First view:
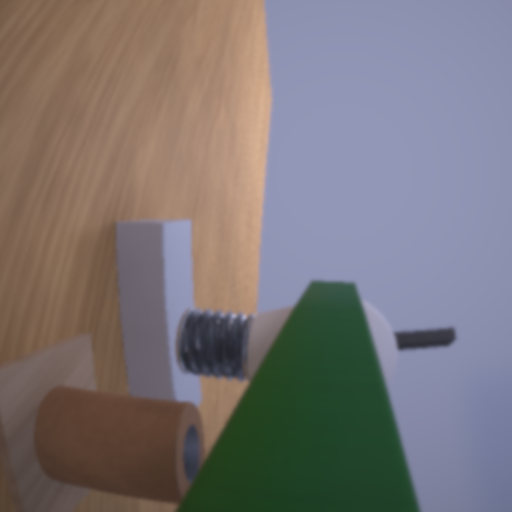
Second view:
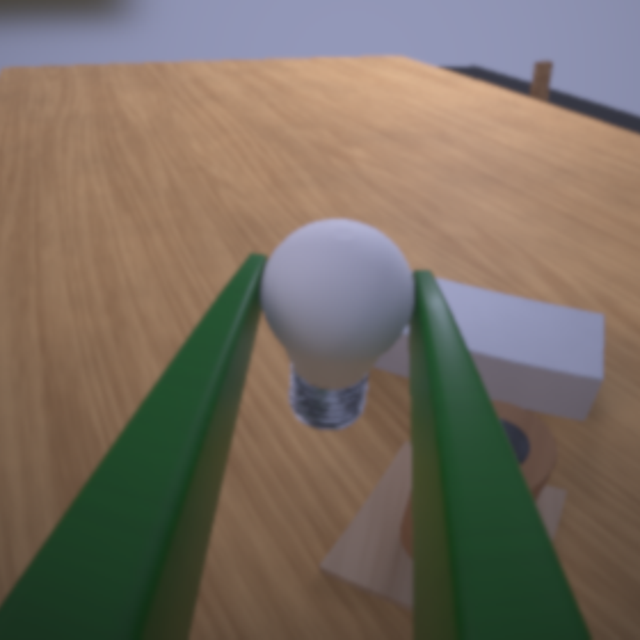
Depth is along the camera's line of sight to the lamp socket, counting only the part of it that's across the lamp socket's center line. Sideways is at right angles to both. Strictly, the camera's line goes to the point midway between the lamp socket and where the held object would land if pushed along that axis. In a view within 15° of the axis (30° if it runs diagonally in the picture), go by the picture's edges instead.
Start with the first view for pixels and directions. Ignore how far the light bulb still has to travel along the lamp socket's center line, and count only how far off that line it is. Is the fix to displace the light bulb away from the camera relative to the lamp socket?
Yes

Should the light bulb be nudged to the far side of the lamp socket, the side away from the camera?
Yes

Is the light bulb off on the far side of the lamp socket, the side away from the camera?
No

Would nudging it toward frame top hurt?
Yes

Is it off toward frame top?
Yes

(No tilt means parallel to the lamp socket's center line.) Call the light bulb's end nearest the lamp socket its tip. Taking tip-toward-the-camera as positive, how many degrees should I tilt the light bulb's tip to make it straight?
3.8 degrees

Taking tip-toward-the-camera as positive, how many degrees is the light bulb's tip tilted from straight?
-3.8 degrees

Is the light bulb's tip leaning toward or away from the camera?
It's leaning away from the camera.

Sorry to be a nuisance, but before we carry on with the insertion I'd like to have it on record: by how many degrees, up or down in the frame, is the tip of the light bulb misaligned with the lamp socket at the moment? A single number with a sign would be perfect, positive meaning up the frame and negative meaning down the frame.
+5.2°
